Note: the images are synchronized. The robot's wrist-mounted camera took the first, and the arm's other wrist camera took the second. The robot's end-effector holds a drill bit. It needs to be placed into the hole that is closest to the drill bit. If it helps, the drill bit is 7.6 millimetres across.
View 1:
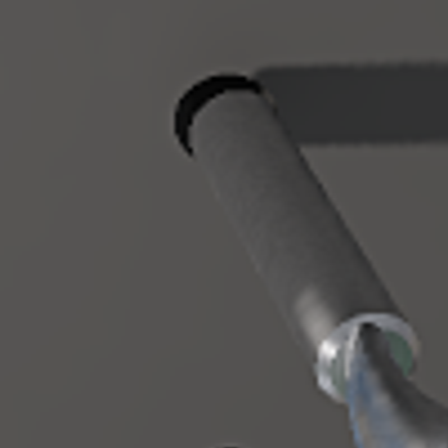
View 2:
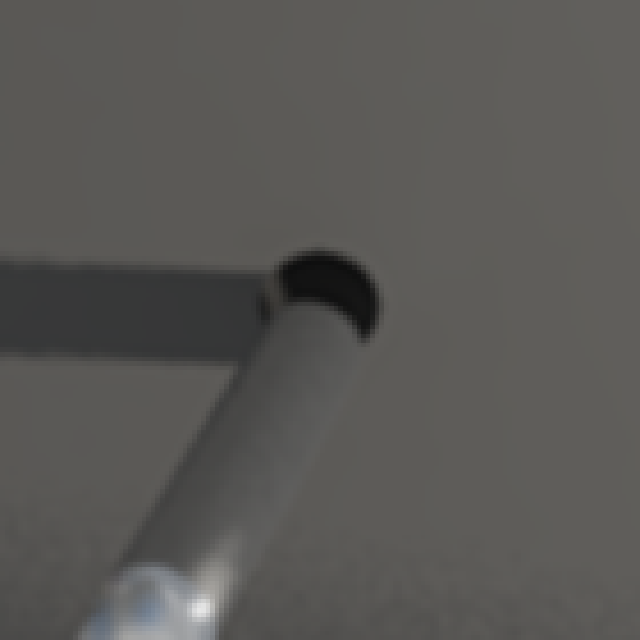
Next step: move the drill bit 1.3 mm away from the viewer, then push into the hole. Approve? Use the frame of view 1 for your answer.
Not yet. Swing the drill bit's rear end 10.7 deg to the left, pivoting on its leading end. Then make that move, and slide it straight in.
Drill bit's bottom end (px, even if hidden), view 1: (232, 128)
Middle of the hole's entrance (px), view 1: (226, 121)
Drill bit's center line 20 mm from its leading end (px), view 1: (298, 240)
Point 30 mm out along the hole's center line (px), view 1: (252, 302)
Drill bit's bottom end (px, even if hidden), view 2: (312, 347)
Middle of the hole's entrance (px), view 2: (319, 306)
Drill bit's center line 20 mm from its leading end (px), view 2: (236, 479)
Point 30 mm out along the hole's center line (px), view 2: (290, 507)
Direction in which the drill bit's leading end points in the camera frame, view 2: [0.36, -0.51, 0.78]
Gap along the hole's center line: 4.1 mm
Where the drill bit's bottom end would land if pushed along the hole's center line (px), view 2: (316, 322)
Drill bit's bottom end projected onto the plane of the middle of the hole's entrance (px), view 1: (229, 106)
